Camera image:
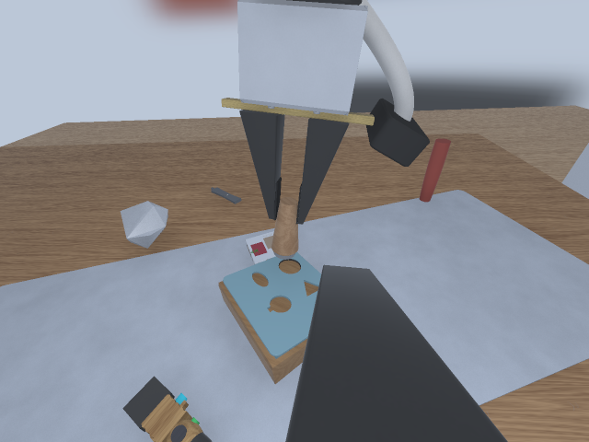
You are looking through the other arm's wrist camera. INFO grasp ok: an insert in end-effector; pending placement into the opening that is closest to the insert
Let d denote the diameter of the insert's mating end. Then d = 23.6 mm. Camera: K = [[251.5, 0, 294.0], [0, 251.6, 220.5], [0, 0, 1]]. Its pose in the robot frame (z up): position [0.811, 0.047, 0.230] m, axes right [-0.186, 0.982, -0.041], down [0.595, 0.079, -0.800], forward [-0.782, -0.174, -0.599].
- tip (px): (284, 252)
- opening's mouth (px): (289, 266)
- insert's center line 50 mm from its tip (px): (287, 211)
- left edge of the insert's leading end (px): (274, 251)
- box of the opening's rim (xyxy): [278, 258, 300, 273]
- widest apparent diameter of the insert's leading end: 21 px
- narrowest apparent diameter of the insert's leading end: 13 px
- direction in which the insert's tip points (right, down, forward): [-0.09, 0.85, 0.52]
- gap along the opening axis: 16.9 mm
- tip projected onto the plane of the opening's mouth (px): (283, 264)
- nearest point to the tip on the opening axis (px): (291, 253)
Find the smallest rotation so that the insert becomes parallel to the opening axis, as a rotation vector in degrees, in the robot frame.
[0, 0, 0]
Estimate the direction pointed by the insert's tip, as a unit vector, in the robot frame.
[0.12, -0.11, -0.99]
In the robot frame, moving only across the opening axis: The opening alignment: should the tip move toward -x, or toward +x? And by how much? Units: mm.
+x, 0.2 mm
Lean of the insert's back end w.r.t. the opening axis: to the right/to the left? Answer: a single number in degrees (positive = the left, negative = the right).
0.0
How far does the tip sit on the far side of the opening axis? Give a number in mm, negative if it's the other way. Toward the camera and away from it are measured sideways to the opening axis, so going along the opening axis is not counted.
1.2
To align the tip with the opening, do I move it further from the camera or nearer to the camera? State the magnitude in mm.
nearer, 1.2 mm
